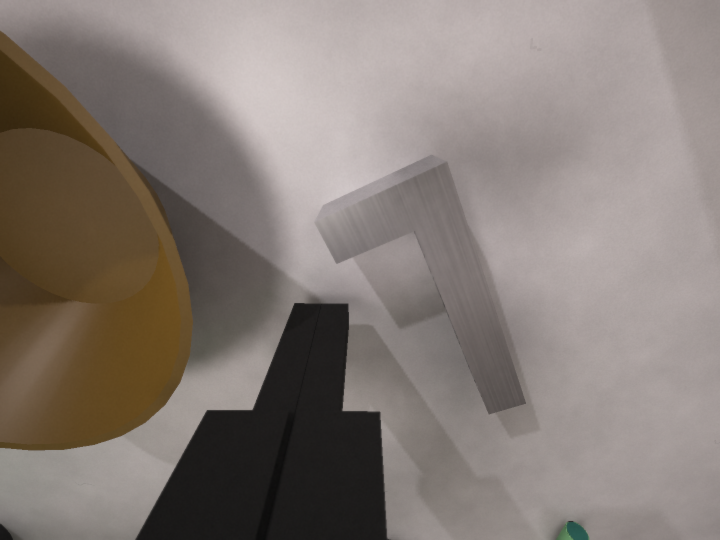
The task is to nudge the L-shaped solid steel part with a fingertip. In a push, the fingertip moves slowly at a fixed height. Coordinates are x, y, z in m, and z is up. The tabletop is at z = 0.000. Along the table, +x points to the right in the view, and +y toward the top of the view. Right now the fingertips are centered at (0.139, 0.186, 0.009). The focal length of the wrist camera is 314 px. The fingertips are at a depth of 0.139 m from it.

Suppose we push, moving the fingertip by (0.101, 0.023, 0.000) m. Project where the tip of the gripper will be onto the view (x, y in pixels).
(564, 268)

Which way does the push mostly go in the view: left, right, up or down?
right

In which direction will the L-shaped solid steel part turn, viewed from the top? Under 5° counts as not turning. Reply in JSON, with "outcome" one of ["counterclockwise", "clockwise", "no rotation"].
{"outcome": "counterclockwise"}
